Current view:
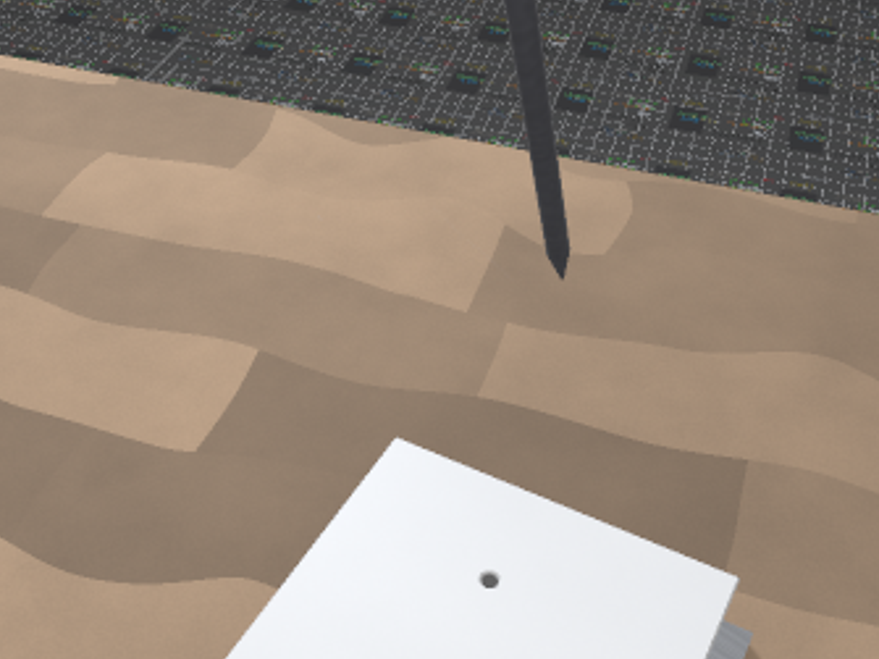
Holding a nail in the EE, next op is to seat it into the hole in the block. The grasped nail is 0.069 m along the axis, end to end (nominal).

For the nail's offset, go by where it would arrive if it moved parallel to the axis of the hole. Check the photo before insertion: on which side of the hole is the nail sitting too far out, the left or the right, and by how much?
The right, 3 mm
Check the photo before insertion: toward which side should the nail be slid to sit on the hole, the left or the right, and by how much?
The left, 3 mm
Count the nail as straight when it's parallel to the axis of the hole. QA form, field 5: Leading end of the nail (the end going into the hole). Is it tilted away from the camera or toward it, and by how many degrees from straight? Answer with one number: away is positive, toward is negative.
11.2°
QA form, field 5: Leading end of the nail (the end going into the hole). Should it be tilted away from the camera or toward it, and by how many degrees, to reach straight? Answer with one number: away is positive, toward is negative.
-11.2°
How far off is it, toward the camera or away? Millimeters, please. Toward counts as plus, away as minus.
+4 mm
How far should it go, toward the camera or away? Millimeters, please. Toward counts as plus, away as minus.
-4 mm
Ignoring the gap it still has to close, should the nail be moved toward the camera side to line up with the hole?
No
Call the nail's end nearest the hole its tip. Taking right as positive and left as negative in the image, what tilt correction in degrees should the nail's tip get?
-14.4°
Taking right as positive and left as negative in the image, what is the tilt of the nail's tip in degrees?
14.4°
